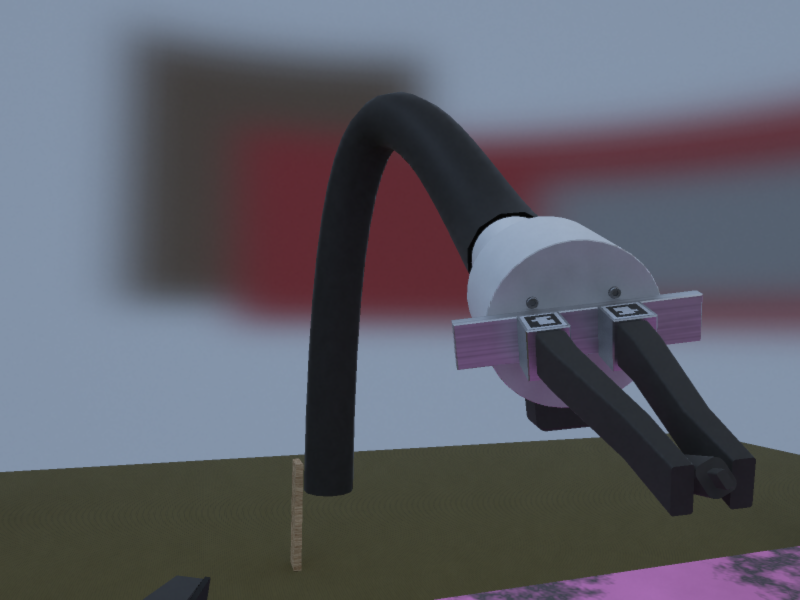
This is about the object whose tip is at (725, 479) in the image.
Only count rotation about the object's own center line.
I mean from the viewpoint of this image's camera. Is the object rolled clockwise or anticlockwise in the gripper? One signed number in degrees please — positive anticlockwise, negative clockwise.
+22
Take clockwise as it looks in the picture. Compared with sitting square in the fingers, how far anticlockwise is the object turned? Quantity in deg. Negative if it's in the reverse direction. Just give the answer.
+22
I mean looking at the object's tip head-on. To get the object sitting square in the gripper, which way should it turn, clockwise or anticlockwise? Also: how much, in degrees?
Clockwise, 22°
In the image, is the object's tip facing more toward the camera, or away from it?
Toward
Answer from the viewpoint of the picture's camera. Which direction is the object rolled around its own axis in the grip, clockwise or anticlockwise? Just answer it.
Anticlockwise
